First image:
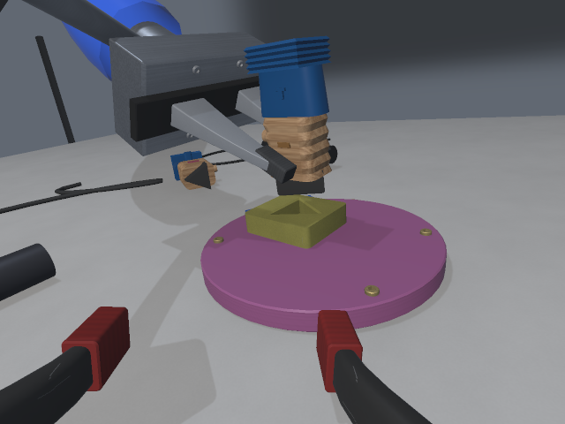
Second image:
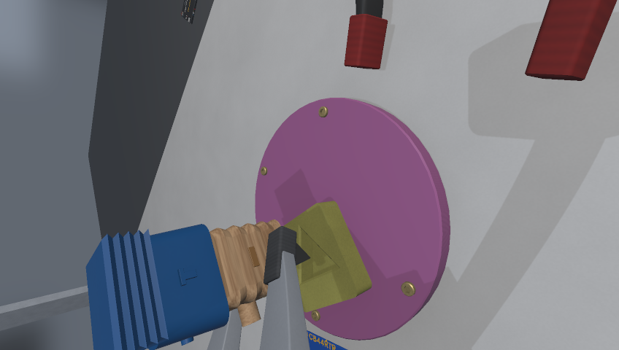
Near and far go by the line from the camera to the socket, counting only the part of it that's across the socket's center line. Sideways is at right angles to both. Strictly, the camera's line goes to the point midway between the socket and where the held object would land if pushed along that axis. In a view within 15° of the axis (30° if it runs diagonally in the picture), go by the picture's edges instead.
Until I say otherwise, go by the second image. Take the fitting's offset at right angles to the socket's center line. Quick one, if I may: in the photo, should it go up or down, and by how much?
Down, 6.8 mm

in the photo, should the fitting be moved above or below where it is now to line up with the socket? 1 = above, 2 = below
2

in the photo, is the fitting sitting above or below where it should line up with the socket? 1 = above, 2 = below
1

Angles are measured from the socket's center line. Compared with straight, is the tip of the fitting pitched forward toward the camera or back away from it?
The tip is pitched back away from the camera.

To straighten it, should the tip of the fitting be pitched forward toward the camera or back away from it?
The tip should be pitched forward toward the camera.
